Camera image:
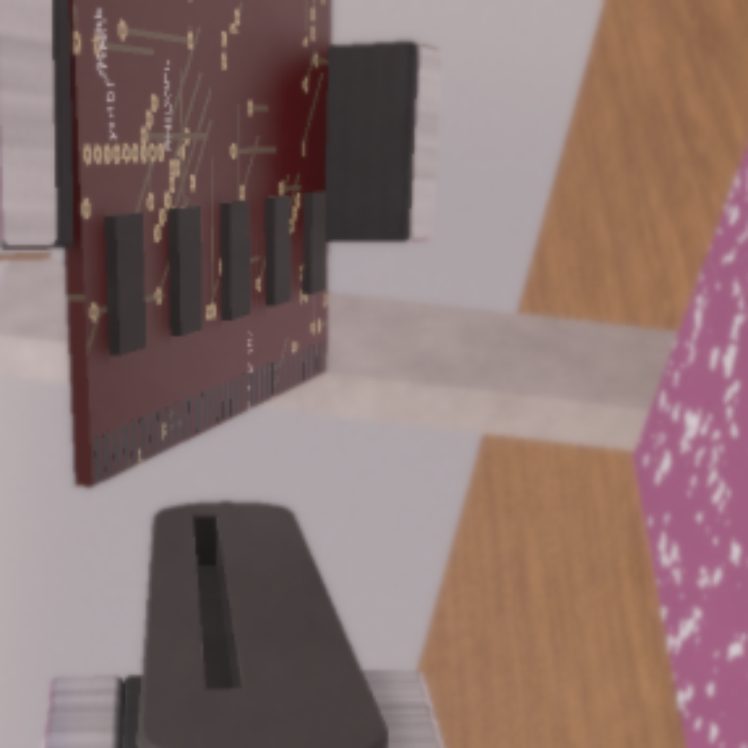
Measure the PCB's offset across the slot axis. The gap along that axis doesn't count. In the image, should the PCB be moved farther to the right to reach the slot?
No

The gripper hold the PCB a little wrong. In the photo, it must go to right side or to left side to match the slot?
Left side

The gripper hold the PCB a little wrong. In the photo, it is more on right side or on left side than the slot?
Right side

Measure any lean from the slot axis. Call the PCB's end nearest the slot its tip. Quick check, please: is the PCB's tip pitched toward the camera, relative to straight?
No

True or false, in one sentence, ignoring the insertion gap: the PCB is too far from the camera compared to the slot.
True, it is too far from the camera.
